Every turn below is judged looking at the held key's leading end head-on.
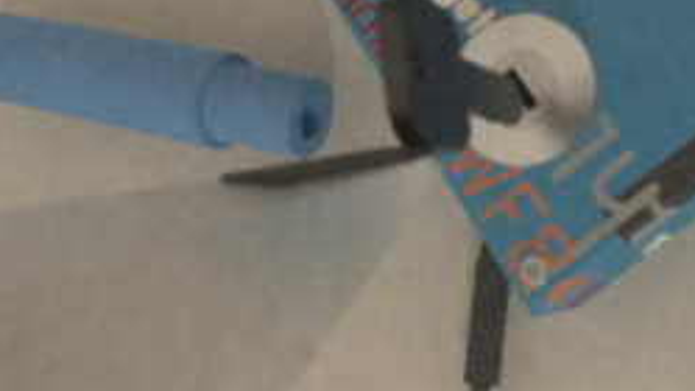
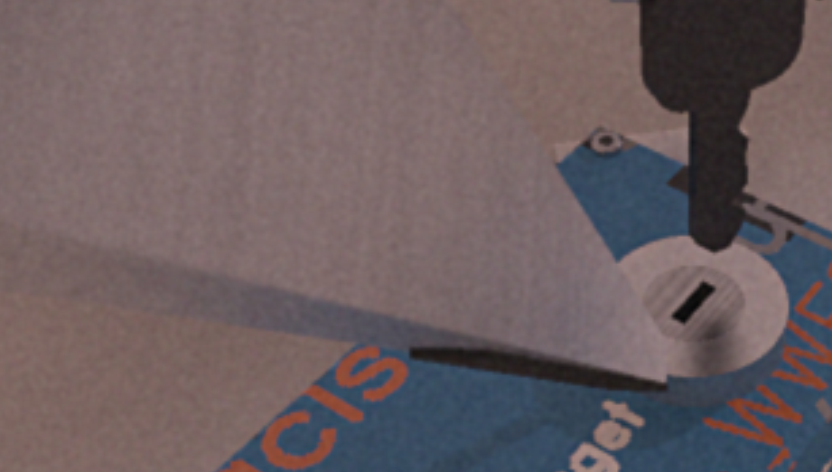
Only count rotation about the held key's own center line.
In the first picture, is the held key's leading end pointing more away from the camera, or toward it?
Away

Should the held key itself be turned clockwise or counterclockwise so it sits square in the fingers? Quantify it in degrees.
Counterclockwise, 14°
